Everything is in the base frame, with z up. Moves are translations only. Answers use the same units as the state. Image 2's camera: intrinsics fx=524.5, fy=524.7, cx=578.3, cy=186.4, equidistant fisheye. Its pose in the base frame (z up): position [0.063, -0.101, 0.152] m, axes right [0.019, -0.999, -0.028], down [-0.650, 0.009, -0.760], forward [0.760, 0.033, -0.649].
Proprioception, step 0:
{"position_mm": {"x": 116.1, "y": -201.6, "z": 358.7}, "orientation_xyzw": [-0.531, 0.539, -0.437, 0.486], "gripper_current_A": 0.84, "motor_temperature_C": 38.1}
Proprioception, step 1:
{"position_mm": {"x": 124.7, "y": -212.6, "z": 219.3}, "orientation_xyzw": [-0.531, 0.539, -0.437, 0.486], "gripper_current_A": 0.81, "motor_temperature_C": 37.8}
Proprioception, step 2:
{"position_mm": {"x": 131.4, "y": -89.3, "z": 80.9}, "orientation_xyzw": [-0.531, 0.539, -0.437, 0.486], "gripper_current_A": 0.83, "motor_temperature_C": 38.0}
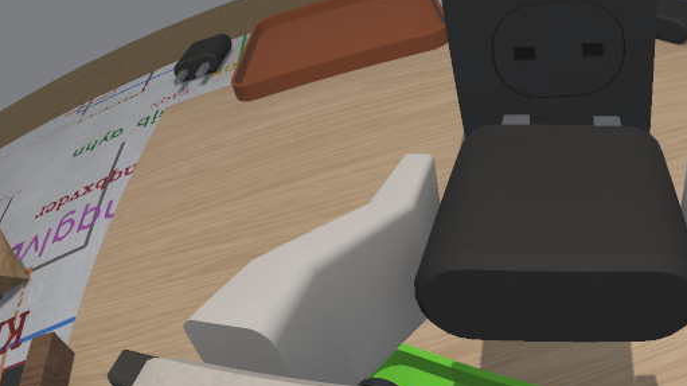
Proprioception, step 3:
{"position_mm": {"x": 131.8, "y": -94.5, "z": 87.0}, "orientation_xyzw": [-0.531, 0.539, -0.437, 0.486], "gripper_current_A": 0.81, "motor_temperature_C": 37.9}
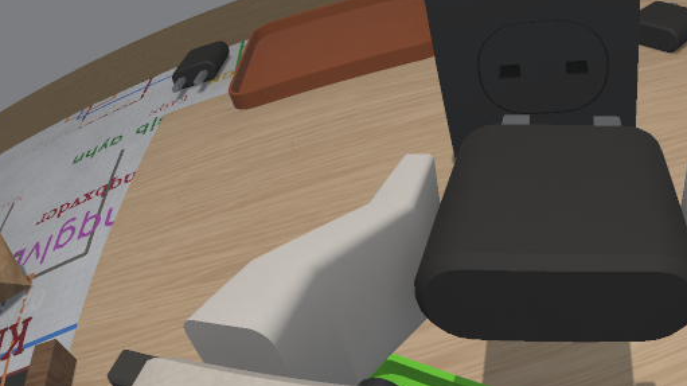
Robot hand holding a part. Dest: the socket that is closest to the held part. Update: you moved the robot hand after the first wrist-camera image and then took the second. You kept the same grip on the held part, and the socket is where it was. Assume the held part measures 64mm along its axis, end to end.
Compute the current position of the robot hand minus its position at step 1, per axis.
{"x": 7.1, "y": 118.1, "z": -132.3}
